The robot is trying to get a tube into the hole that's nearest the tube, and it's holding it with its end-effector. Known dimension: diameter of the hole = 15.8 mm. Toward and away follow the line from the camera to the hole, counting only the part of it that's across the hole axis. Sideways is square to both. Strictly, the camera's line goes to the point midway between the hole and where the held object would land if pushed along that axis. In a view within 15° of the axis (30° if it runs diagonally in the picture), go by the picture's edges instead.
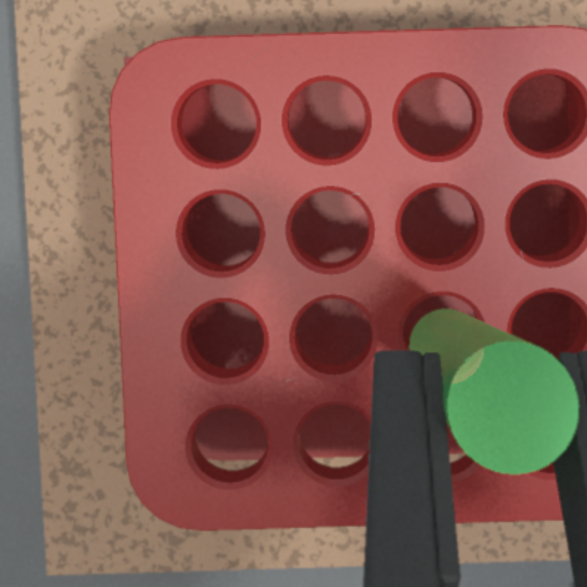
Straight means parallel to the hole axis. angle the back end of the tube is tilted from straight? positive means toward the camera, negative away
+11°
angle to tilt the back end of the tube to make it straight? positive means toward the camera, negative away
-11°
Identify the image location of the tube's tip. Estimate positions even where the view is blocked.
(446, 346)
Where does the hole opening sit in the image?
(442, 334)
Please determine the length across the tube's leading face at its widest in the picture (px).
68 px
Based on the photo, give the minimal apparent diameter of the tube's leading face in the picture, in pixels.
66 px
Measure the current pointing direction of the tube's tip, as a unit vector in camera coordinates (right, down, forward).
[0.03, 0.10, 0.99]
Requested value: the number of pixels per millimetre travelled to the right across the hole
5.0
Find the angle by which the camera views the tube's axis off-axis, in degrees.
6 deg
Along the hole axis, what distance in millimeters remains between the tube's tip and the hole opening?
10 mm
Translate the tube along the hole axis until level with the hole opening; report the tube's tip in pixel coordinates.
(441, 333)
